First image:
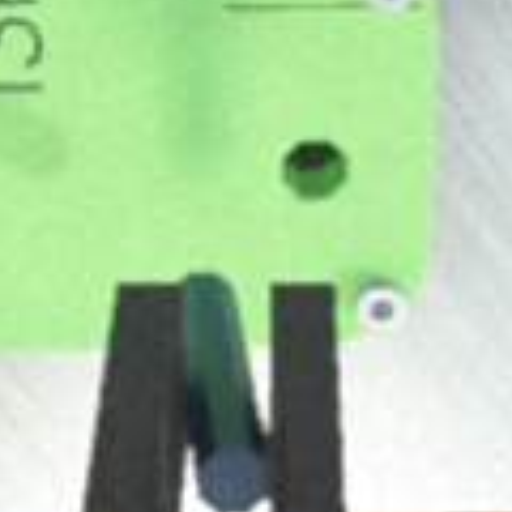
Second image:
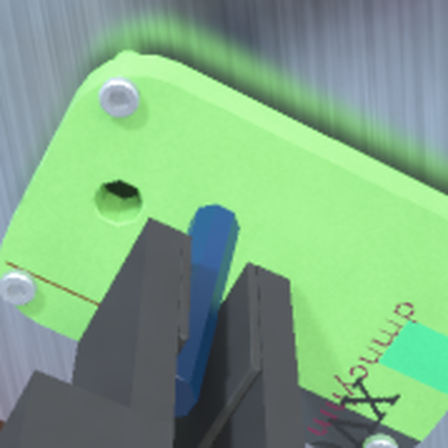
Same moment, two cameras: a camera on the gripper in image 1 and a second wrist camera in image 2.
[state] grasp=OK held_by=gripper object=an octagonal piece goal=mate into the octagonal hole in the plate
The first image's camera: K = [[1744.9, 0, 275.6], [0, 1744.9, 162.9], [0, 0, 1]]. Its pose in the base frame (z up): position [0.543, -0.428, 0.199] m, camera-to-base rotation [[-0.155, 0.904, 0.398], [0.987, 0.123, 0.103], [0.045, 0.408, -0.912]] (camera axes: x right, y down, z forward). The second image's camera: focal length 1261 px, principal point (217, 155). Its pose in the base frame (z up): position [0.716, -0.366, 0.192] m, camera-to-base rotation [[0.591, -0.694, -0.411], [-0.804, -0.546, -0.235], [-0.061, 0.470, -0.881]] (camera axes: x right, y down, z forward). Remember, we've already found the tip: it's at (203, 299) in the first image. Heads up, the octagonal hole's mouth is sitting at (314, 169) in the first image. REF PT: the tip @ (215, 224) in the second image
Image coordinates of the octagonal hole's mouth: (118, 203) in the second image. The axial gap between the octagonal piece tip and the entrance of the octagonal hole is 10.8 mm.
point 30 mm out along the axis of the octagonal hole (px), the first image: (334, 298)
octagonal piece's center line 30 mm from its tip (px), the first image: (226, 435)
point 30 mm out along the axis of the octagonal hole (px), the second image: (89, 314)
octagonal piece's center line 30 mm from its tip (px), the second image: (179, 352)
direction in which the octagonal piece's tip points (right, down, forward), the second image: [0.15, -0.49, 0.86]
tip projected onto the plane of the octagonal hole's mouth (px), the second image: (219, 187)
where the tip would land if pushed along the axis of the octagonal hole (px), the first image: (202, 253)
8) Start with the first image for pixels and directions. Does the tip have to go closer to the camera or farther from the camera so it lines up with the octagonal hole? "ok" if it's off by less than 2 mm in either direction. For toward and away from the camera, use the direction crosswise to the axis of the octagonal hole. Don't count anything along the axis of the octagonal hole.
closer
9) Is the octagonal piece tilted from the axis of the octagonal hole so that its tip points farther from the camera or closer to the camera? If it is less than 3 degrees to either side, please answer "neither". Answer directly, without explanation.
farther
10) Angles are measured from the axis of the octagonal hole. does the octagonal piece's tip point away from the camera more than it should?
yes
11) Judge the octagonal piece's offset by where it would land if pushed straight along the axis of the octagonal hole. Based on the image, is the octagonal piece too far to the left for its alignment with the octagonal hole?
Yes
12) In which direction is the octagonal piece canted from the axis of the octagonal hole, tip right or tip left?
left
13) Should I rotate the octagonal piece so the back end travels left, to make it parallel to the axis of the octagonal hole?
yes
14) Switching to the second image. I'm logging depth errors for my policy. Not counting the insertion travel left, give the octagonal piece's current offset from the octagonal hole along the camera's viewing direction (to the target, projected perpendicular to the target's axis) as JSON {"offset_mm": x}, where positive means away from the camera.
{"offset_mm": -6.1}
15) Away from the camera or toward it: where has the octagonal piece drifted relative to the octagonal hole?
Toward it
